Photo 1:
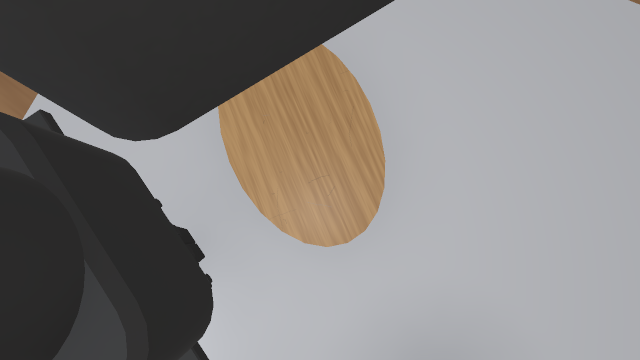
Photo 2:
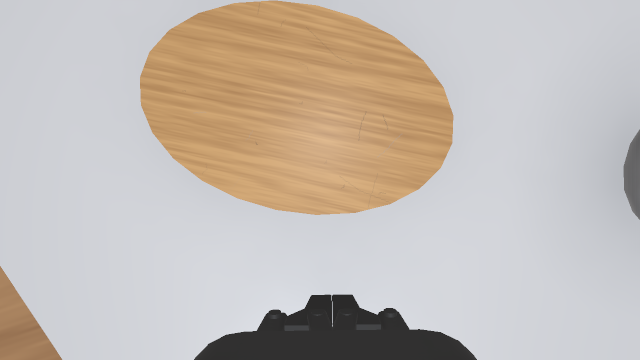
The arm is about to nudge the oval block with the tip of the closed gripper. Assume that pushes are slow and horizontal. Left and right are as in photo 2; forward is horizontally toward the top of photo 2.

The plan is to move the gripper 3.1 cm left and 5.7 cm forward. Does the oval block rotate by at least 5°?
Yes.
